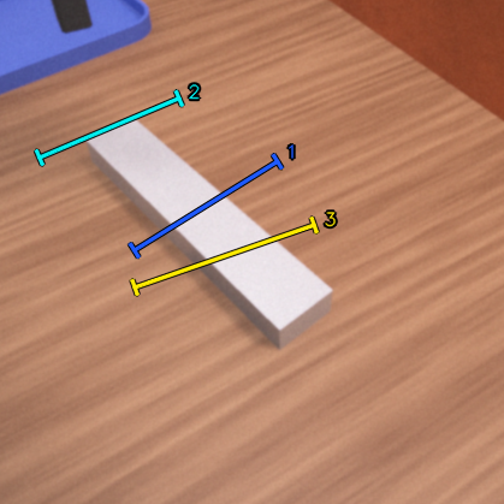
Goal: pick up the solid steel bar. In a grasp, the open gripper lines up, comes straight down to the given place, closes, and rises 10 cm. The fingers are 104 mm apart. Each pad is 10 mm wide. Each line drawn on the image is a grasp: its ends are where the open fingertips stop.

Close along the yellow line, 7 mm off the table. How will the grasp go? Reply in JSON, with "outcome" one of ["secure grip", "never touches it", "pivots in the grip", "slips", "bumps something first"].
{"outcome": "pivots in the grip"}
